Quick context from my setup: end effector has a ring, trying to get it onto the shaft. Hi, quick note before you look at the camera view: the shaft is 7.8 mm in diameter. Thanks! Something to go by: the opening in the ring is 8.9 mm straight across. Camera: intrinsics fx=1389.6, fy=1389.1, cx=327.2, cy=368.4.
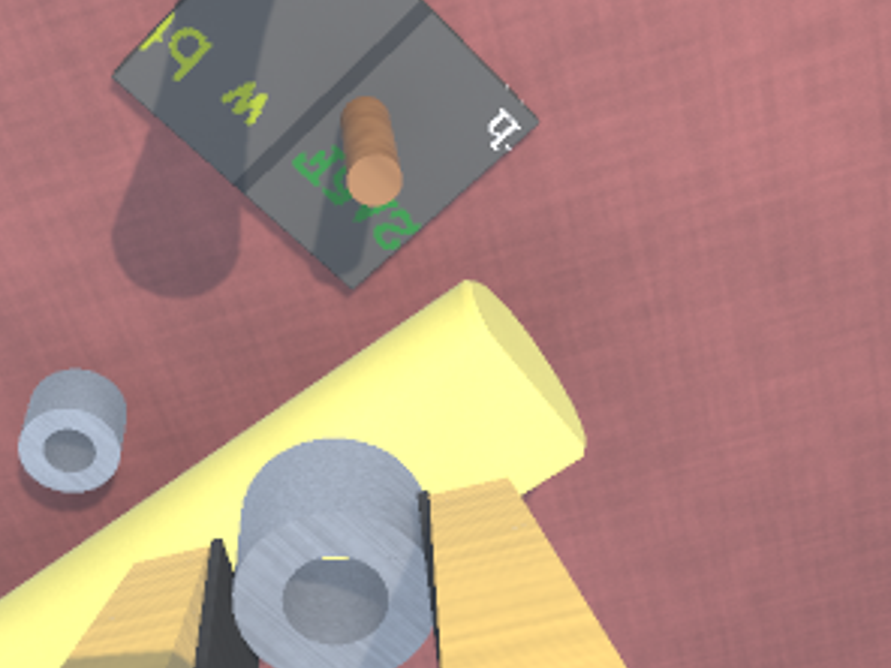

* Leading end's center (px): [334, 518]
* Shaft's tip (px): [374, 180]
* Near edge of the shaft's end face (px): [372, 155]
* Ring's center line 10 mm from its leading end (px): [335, 579]
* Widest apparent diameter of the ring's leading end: 186 px
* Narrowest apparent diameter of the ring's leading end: 160 px
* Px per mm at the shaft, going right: 7.1
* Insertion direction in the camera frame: [-0.03, -0.51, 0.86]
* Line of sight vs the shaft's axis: 23 deg
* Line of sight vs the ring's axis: 31 deg
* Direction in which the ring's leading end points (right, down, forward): [0.00, -0.42, 0.91]
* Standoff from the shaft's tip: 79.6 mm
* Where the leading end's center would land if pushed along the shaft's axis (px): [312, 178]
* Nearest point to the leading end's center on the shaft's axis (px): [429, 520]

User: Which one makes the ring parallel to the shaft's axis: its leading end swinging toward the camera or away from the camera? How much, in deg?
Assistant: Toward, 6 deg

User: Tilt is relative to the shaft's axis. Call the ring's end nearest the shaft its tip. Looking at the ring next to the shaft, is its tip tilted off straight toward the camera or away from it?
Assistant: Its tip is tilted off away from the camera.

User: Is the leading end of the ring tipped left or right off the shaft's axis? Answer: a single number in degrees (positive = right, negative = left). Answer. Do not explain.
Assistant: 1

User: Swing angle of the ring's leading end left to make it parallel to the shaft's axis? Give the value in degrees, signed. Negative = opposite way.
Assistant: 1

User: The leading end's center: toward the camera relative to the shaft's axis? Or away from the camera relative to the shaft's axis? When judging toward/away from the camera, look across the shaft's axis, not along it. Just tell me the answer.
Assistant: Toward

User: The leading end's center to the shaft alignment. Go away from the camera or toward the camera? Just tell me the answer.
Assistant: Away
